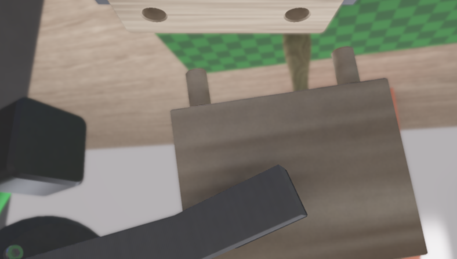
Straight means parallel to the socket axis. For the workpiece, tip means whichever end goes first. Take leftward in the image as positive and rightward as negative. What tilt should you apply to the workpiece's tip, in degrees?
-8°

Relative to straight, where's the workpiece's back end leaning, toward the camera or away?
It's leaning away from the camera.

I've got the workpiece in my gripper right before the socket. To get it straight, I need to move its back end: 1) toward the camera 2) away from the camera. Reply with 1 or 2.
1

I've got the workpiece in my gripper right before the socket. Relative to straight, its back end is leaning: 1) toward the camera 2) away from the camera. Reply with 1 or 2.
2

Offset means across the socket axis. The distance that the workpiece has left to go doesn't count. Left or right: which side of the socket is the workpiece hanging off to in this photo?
right

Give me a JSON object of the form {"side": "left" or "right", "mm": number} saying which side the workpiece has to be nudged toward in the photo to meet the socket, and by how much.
{"side": "left", "mm": 11.3}

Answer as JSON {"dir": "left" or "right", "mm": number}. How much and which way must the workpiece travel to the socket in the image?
{"dir": "left", "mm": 11.3}

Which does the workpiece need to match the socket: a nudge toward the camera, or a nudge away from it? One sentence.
It needs a nudge toward the camera.
